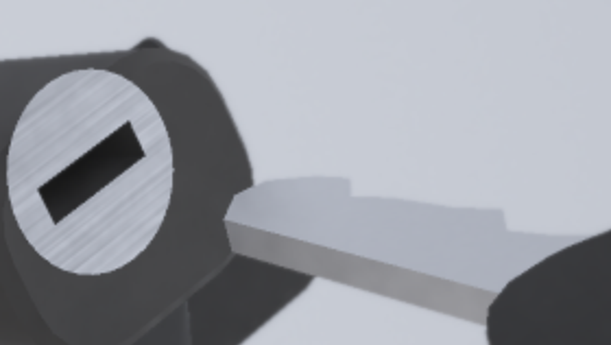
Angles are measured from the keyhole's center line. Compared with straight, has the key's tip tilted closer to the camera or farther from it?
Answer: Farther from the camera.

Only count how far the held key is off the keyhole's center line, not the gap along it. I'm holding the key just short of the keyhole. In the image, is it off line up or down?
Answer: down

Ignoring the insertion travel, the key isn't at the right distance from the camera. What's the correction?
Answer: Bring it closer to the camera.

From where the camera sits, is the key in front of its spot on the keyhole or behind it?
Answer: behind

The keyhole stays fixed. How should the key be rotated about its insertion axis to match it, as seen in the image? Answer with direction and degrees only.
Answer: counterclockwise 9 degrees

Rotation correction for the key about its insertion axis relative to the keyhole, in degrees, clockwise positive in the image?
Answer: -9

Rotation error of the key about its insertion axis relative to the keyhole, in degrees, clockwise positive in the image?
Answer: +9

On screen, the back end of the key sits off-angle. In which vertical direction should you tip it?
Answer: Up

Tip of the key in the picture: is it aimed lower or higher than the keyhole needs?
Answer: higher
